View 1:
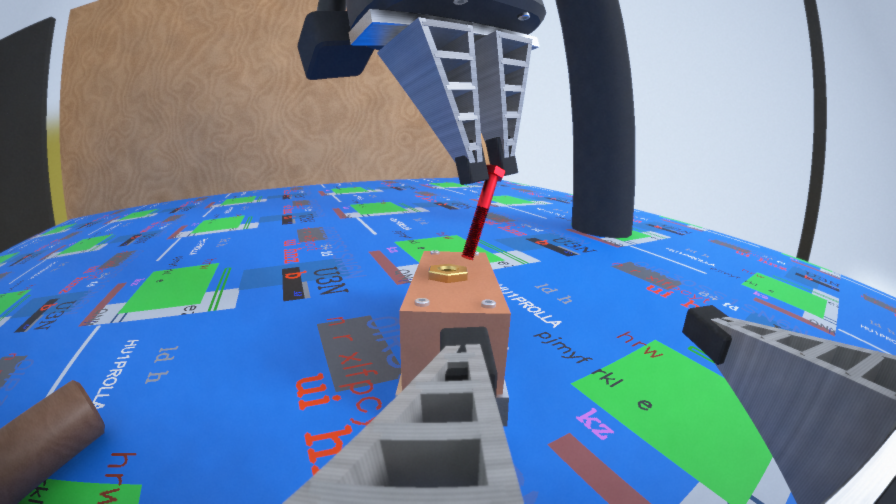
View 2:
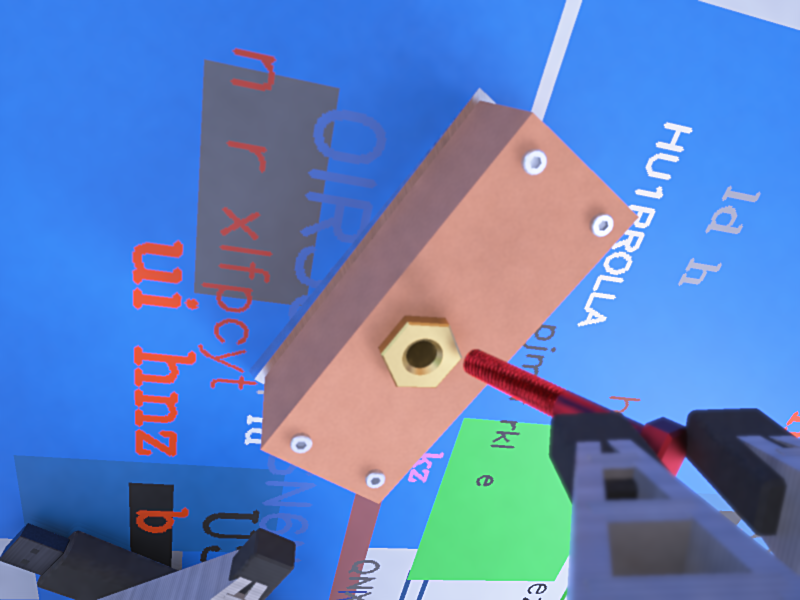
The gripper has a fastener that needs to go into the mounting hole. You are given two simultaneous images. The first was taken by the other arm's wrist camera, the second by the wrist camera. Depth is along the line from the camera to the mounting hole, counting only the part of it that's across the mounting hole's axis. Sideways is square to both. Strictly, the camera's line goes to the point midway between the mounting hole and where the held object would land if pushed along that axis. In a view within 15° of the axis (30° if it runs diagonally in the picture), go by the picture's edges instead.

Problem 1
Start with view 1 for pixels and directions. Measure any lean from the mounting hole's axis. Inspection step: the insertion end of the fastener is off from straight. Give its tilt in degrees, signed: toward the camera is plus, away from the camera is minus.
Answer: 21°
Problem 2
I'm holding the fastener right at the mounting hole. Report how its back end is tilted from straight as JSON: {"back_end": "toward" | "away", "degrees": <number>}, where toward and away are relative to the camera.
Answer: {"back_end": "away", "degrees": 21}
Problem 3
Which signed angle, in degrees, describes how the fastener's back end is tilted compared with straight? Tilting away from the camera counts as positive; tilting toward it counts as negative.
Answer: +21°
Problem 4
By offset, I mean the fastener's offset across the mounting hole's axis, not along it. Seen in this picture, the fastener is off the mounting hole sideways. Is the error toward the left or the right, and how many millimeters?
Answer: Toward the right, 6.7 mm
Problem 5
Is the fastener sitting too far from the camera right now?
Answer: Yes
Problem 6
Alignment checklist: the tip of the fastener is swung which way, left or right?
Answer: left
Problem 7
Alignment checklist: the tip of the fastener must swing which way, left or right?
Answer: right
